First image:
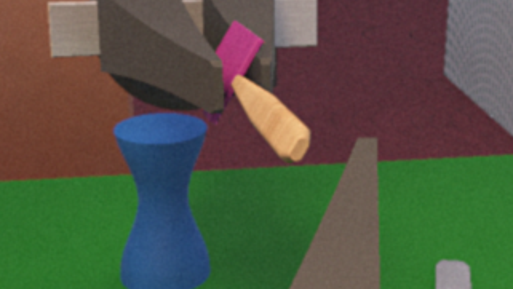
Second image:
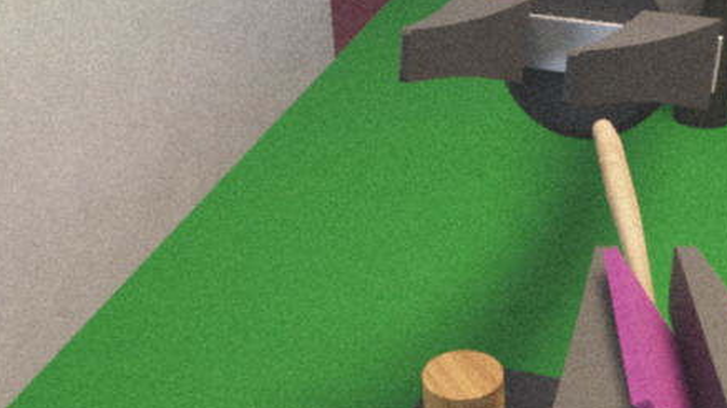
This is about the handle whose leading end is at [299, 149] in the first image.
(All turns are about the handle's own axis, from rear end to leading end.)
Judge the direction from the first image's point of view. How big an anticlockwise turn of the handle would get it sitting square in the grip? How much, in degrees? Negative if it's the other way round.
31

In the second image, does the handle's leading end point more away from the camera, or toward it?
Away
